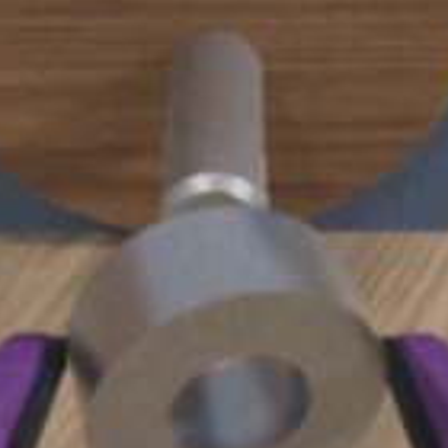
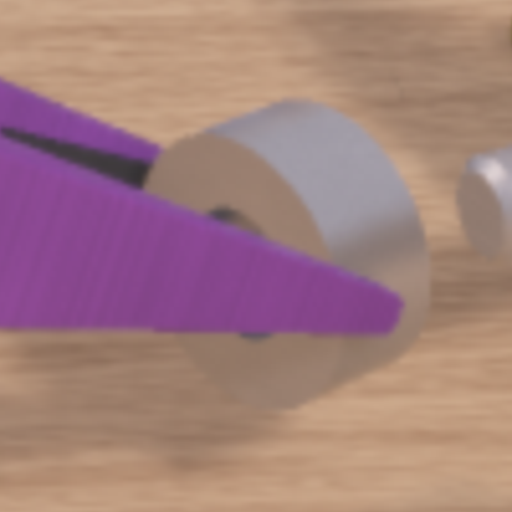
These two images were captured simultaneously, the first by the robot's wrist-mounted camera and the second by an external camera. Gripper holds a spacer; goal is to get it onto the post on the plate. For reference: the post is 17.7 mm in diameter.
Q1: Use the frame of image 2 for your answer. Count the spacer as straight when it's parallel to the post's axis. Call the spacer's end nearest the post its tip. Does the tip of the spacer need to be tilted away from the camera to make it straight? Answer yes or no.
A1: no
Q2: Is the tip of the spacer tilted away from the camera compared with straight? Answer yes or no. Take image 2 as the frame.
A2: yes
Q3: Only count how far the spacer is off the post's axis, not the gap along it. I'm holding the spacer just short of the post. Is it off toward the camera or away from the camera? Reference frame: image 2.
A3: It's off toward the camera.
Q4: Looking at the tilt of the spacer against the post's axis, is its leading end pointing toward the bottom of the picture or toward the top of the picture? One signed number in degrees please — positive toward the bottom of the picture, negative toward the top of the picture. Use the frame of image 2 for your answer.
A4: -6
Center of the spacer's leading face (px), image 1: (209, 320)
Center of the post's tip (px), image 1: (213, 223)
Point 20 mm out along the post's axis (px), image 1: (212, 306)
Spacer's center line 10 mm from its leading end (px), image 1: (225, 368)
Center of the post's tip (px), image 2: (480, 214)
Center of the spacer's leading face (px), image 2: (329, 236)
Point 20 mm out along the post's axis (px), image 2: (368, 245)
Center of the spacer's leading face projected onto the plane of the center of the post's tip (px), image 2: (478, 195)
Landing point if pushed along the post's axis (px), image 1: (210, 209)
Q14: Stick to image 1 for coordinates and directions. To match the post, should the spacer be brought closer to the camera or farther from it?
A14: Farther
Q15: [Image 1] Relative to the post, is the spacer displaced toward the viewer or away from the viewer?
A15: Toward the viewer
